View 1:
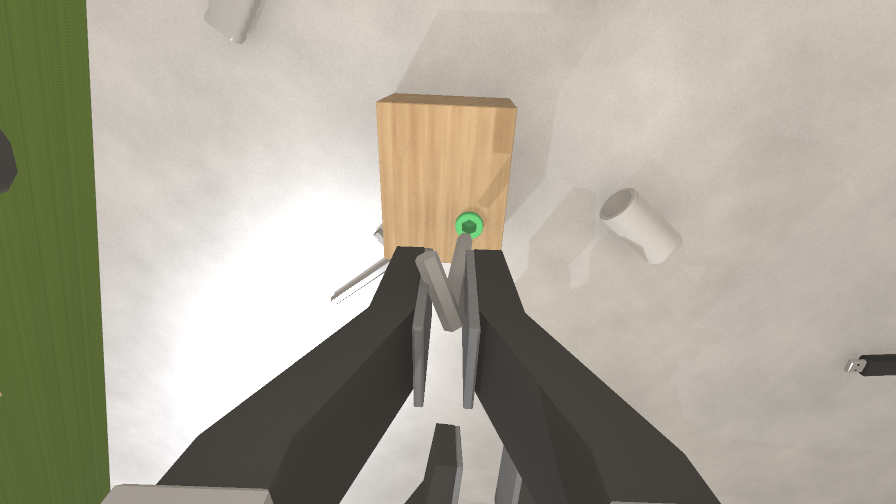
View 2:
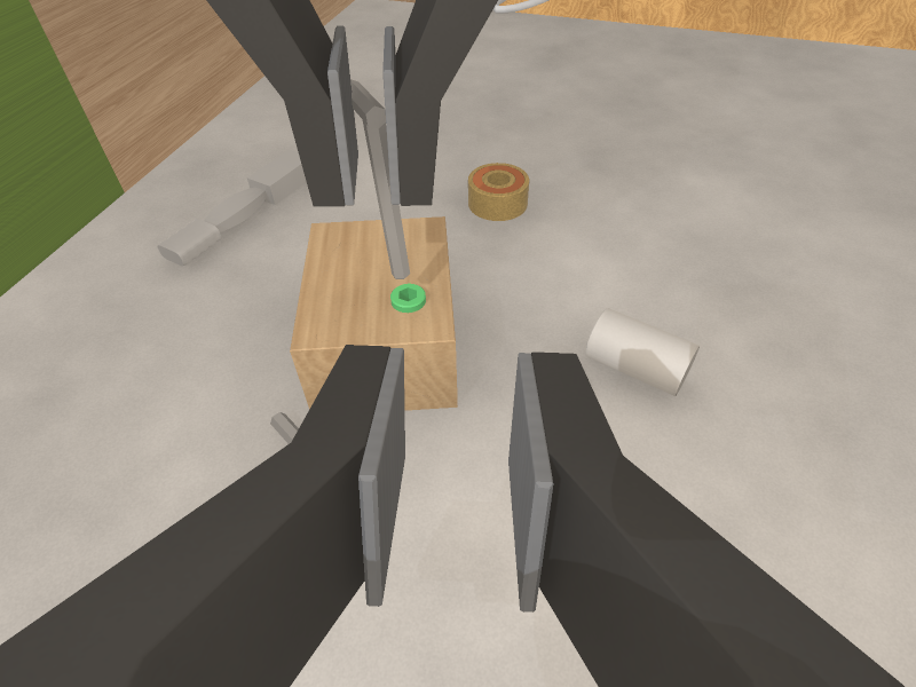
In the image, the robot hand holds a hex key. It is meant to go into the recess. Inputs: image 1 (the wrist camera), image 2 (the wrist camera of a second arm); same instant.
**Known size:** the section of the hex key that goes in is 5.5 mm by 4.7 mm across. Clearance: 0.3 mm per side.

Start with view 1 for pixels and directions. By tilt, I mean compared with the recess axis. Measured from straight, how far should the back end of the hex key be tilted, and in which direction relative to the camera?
3°, away from the camera

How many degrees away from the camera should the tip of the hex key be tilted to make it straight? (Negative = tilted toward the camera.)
-3°

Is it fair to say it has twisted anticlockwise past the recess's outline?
Yes

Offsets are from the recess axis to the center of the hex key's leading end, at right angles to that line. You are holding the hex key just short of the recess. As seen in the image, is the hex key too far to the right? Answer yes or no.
No

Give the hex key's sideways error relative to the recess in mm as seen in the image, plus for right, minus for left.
-1 mm

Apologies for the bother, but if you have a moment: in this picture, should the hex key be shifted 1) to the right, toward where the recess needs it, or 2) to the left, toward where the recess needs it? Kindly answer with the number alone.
1

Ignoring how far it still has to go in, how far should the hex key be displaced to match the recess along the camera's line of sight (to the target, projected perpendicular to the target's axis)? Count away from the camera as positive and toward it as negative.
-1 mm

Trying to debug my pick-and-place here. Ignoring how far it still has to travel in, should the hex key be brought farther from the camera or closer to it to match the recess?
Closer

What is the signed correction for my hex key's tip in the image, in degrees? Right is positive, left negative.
-3°

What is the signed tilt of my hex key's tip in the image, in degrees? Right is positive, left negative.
3°
